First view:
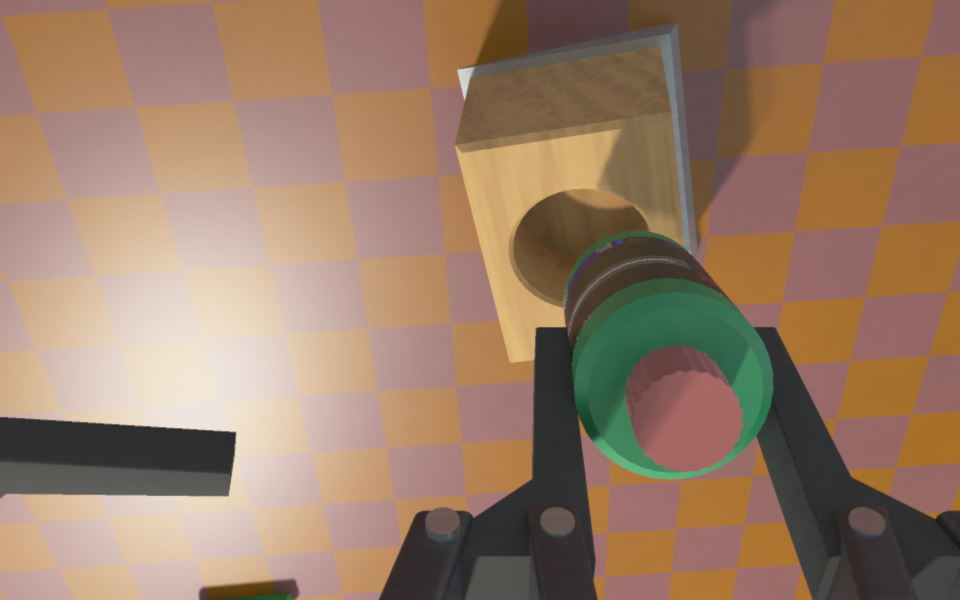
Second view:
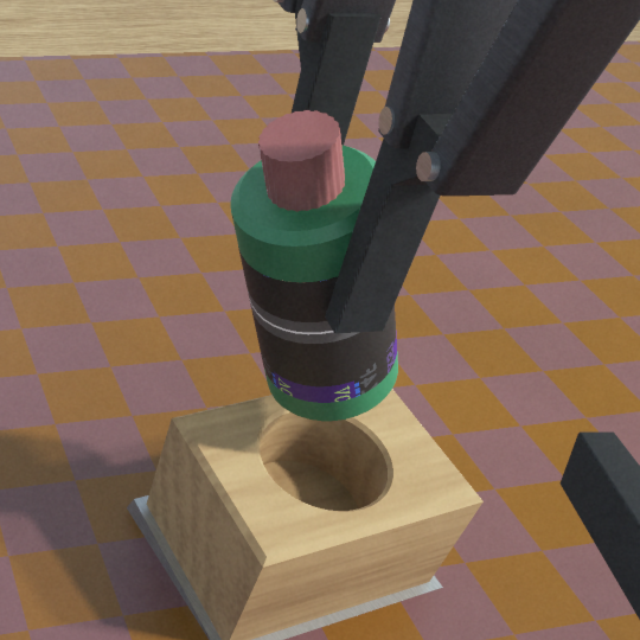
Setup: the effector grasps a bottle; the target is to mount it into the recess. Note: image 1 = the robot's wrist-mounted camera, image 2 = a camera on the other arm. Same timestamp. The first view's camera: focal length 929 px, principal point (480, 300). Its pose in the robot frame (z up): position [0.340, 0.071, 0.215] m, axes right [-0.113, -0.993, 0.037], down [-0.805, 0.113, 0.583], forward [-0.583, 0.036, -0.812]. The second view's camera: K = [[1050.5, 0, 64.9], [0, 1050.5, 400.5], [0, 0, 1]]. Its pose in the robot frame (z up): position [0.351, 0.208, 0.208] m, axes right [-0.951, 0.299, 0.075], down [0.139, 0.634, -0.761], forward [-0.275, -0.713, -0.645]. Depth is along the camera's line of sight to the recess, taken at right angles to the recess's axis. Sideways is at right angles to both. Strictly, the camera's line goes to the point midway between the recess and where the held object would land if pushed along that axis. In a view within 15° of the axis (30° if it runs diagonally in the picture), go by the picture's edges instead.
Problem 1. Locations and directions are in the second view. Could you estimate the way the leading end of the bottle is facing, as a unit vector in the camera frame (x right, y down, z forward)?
[0.27, 0.62, 0.73]
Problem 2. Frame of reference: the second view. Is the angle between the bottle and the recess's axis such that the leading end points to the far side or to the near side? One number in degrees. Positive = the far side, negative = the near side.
13.4
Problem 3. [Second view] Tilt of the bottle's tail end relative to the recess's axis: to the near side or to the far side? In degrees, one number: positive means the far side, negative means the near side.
-13.4
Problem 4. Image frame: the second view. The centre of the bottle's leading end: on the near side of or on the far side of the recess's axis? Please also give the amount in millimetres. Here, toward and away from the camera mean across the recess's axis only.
9.0 mm to the far side
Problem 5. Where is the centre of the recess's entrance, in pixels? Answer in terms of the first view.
(582, 251)
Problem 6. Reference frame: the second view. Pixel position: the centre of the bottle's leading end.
(332, 375)
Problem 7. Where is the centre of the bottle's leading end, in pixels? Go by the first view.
(634, 299)
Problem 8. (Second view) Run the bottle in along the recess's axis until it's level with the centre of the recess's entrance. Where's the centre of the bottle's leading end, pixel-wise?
(311, 422)
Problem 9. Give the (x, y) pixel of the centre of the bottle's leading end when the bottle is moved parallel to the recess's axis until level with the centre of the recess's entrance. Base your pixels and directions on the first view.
(630, 255)
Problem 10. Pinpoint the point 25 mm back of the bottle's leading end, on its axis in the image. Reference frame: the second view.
(321, 302)
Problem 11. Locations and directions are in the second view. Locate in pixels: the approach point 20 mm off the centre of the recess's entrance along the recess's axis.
(351, 399)
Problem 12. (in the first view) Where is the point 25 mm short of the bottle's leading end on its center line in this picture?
(648, 331)
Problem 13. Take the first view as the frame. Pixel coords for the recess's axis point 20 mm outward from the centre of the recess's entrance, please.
(582, 304)
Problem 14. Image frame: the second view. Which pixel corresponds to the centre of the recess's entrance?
(324, 456)
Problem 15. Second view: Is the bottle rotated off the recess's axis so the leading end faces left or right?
right
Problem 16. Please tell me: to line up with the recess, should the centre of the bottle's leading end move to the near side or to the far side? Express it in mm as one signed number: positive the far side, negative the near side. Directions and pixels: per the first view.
-1.7
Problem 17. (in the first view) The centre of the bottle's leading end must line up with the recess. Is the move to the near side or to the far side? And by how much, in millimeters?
1.7 mm to the near side
